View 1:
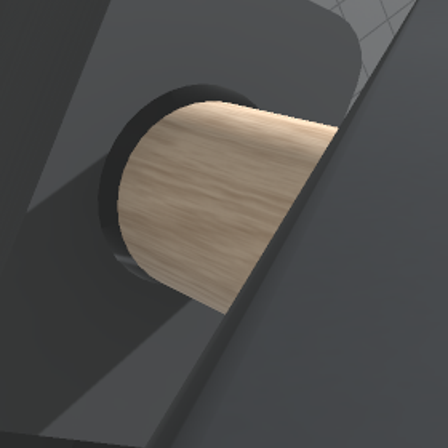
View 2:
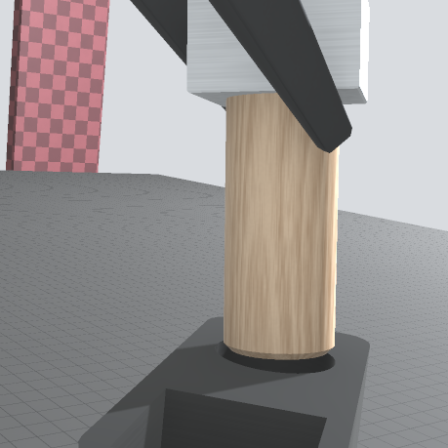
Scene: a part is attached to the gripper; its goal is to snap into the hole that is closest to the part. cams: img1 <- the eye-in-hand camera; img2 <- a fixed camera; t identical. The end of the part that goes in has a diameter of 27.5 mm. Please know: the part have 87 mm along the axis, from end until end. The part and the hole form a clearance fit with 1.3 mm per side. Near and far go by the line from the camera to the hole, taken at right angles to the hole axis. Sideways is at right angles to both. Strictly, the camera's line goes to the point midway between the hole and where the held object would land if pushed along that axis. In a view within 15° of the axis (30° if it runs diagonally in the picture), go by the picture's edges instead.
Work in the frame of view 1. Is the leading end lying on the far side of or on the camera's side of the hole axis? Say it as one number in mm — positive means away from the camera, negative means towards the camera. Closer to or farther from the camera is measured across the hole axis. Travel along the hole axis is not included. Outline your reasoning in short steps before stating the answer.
View 1: leading end at (202,194), hole at (193,185)
View 2: leading end at (278,349), hole at (274,353)
Let g be the gap along the axis, d the offset away from view 1's camera, and s the offset downward in view 1
s ≈ 0.6 mm
In view 1 it looks 1.6 mm out along the axis: 0.58 g + 0.82 d = 1.6
In view 2 it looks 1.3 mm out along the axis: 0.96 g - 0.07 d - 0.27 s = 1.3
Solving: g = 1.6 mm, d = 0.8 mm
=> 0.8
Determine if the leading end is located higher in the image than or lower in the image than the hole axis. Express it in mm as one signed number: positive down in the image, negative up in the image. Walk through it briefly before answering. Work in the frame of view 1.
Leading end at (202,194), hole at (193,185)
Gap along the axis ≈ 1.5 mm
Pushed straight in, it lands at (196,191)
Its miss has a component of 4.2 px down in the image
Scale that way ≈ 6.95 px/mm
Offset = 4.2 / 6.95 = 0.6 mm
=> 0.6
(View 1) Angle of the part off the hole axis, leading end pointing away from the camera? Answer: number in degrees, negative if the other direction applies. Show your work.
If it were straight, the part would be seen about 36° from end-on
It's seen about 30° from end-on
Its tail end leans 36 - 30 = 6° towards the camera, so its leading end points away from the camera
=> 6
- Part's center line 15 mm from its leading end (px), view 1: (255,213)
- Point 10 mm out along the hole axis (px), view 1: (231,203)
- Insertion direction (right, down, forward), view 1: [-0.69, -0.20, 0.70]
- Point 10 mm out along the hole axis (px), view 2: (279,315)
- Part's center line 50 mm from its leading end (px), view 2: (281,148)
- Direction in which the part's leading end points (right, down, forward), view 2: [-0.01, 1.00, 0.08]
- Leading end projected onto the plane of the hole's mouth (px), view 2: (277,355)
